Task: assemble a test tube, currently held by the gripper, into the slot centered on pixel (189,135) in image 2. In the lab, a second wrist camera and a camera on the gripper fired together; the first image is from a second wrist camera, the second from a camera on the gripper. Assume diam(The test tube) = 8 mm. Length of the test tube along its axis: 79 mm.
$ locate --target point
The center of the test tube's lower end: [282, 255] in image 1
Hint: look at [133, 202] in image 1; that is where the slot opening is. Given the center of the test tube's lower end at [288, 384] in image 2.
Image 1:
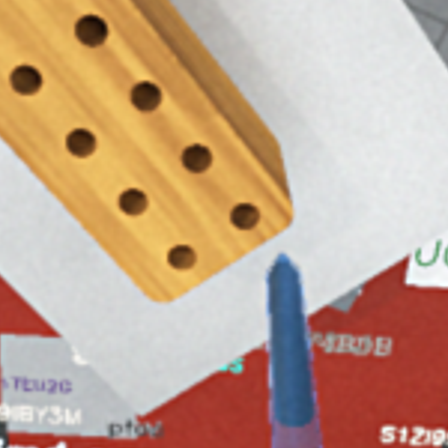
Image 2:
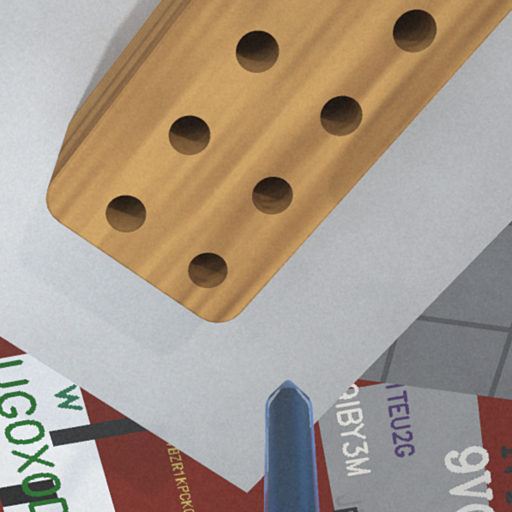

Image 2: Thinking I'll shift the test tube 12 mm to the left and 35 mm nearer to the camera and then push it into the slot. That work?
No. Swing the test tube's tail end 5° to the right, pivoting on its tip. Then make that move, and guide it straight in.
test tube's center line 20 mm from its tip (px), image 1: [286, 317]
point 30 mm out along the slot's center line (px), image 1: [121, 261]
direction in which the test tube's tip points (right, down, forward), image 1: [0.04, -0.45, 0.89]
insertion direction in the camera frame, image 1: [0.00, -0.37, 0.93]
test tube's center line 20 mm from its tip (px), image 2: [290, 453]
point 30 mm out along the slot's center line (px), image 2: [192, 190]
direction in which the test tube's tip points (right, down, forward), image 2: [0.09, -0.35, 0.93]
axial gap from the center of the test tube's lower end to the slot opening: 39 mm
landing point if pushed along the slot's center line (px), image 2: [268, 282]
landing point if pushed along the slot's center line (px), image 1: [269, 177]
